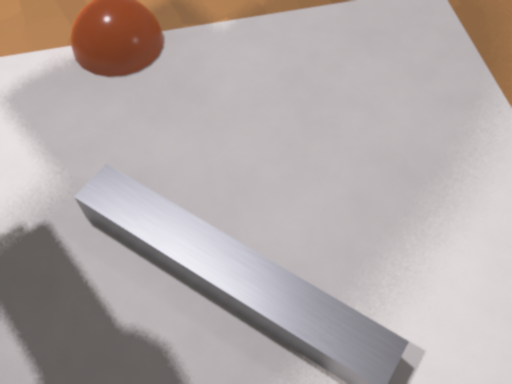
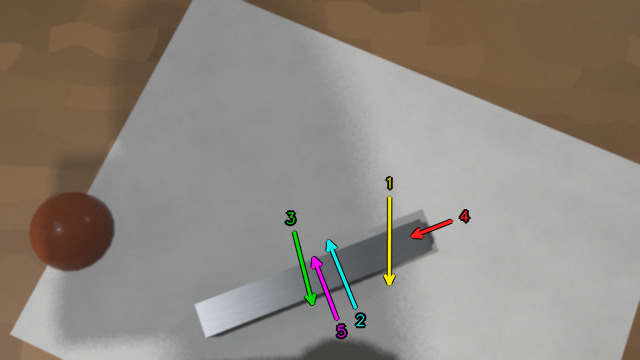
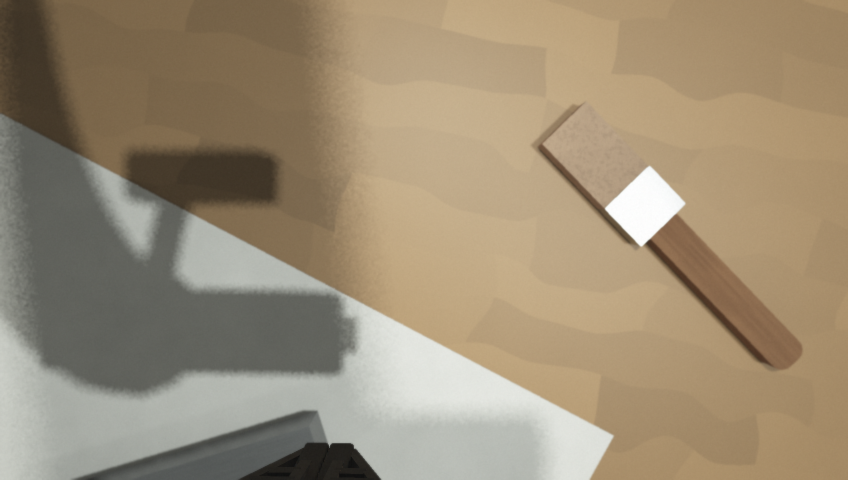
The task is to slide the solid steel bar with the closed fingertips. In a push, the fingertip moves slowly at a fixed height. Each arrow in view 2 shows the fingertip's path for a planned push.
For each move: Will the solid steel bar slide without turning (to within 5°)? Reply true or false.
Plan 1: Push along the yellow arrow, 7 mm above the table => false
